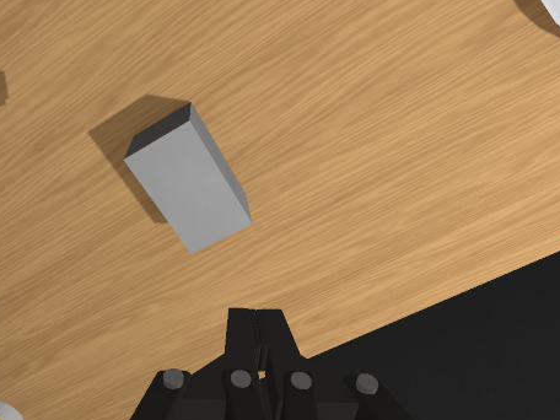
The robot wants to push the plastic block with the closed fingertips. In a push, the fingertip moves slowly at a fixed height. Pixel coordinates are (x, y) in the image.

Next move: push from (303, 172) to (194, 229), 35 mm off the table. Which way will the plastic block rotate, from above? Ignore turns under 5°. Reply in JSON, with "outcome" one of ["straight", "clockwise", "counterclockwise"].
{"outcome": "clockwise"}
